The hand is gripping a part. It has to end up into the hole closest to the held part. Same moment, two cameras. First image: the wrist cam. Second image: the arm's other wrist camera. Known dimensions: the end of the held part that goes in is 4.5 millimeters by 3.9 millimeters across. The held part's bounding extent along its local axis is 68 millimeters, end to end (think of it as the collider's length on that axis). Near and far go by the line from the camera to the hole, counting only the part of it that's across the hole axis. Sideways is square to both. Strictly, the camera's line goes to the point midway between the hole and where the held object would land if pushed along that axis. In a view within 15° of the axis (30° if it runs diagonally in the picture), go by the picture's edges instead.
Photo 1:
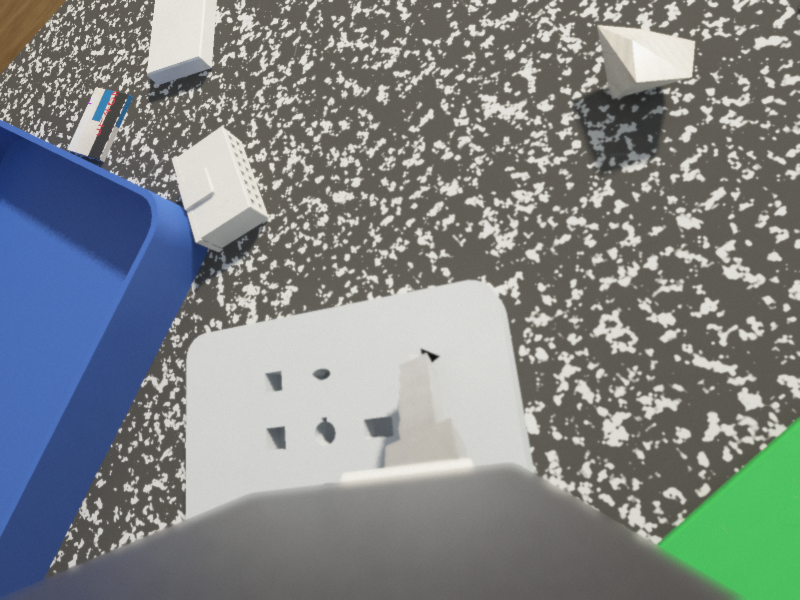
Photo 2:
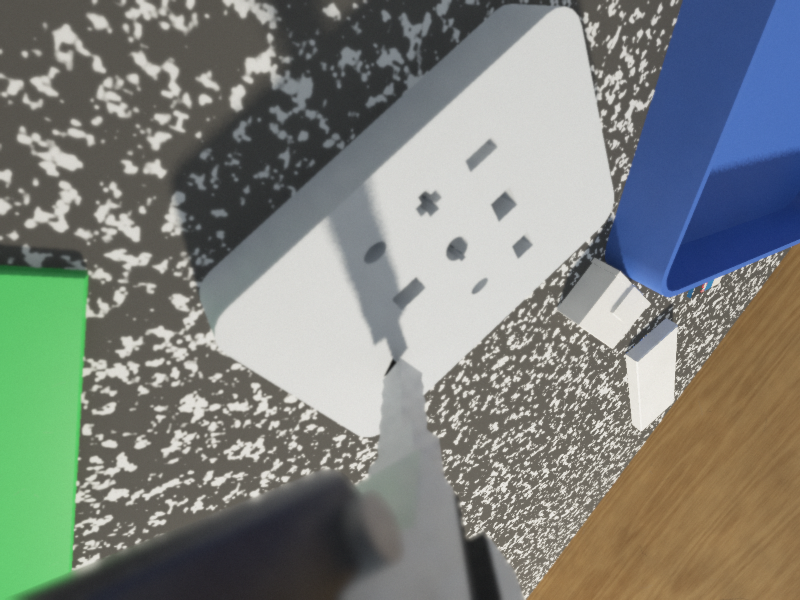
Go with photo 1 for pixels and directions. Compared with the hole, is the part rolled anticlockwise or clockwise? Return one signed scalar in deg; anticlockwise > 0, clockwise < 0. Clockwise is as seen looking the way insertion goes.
15

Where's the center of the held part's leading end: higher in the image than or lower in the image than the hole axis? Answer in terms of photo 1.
lower

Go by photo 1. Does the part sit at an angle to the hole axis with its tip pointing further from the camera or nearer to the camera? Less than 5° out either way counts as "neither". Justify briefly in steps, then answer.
Tip at [417, 358]
30 mm back along its center line: [423, 422]
If it were straight, that would be at [371, 346]
The difference has a component of 60.3 px nearer to the camera
At about 4.82 px/mm, that's 60.3 / 4.82 = 12.5 mm
Its back end leans asin(12.5 / 30) = 25° that way, so its tip points further from the camera
Final answer: further

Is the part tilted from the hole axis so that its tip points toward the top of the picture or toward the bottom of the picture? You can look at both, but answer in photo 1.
up

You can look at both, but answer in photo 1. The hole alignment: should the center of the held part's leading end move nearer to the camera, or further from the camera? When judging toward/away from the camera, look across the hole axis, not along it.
nearer
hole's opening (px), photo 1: [427, 358]
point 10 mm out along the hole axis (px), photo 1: [416, 354]
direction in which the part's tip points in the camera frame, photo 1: [0.00, -0.29, 0.96]
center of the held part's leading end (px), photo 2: [402, 364]
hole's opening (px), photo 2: [393, 367]
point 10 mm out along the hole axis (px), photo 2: [413, 392]
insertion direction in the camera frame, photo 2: [-0.50, -0.50, 0.71]
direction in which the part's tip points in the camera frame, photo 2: [0.00, -0.29, 0.96]
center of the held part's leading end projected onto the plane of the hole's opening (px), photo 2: [400, 361]
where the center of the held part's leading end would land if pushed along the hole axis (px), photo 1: [418, 358]

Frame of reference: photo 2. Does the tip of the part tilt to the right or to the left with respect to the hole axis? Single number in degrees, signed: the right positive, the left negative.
16

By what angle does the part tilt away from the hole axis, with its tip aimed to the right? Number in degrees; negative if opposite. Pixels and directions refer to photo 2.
16
